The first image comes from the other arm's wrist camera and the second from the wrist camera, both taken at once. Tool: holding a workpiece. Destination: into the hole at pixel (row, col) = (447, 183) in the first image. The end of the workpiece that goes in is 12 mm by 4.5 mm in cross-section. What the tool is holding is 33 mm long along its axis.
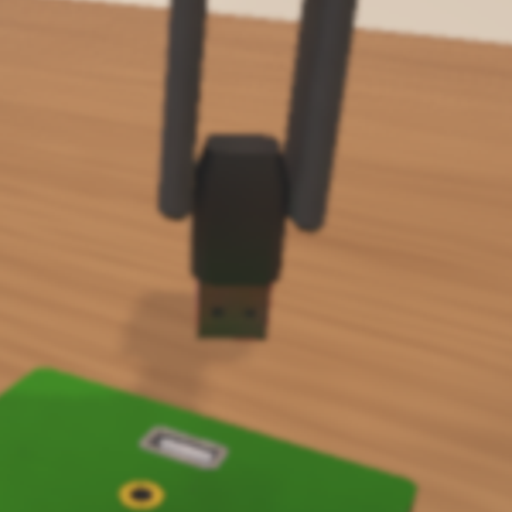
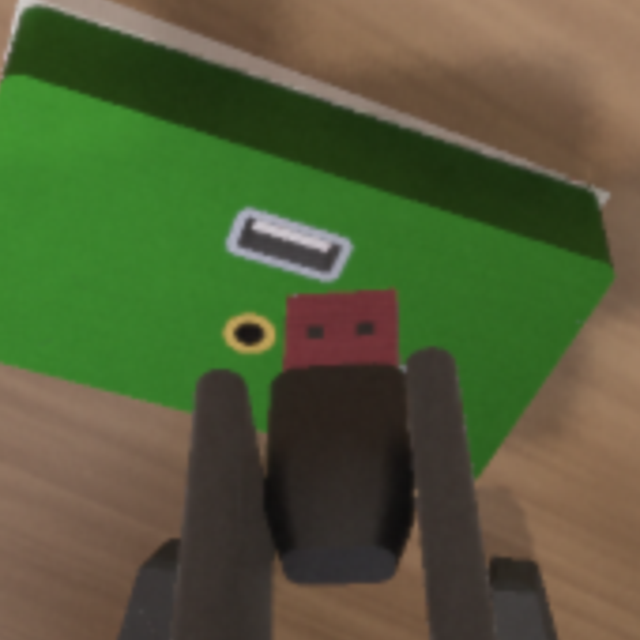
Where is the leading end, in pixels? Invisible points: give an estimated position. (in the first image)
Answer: (231, 333)
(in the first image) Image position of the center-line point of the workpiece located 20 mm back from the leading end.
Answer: (238, 226)
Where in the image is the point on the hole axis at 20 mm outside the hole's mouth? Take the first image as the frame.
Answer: (189, 346)
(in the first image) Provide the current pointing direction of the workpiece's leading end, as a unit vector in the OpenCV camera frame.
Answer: [-0.06, 0.74, 0.67]
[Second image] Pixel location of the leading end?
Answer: (343, 304)
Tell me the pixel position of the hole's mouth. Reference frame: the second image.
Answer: (289, 245)
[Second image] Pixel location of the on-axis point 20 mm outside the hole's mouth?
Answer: (285, 356)
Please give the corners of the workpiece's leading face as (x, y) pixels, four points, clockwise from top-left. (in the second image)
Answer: (285, 293), (396, 286), (399, 314), (291, 321)
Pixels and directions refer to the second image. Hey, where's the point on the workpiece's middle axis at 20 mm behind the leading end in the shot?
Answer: (340, 453)
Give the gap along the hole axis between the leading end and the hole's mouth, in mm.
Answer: 19.4
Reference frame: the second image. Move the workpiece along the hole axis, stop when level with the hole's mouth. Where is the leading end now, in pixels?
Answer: (342, 197)
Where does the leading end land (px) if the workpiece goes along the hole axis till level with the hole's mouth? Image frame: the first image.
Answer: (222, 428)
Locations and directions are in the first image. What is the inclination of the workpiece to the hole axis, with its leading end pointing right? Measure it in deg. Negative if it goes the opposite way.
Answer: 1
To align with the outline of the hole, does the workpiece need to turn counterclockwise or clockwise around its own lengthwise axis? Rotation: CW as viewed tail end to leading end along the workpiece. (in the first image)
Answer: clockwise
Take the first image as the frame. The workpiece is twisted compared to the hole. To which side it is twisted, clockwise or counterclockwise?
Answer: Counterclockwise
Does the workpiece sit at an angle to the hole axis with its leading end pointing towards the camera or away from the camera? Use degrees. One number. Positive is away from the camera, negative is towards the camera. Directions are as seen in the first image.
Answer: 8
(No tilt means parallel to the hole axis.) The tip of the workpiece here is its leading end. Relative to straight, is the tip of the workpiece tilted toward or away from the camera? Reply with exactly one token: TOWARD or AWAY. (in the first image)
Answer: AWAY
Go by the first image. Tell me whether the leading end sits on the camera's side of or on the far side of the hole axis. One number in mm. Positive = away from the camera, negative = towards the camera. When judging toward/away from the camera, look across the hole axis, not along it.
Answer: 7.0
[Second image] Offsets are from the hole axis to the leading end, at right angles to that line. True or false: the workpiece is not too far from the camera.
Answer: True
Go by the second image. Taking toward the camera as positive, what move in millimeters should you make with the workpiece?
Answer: -7.3 mm
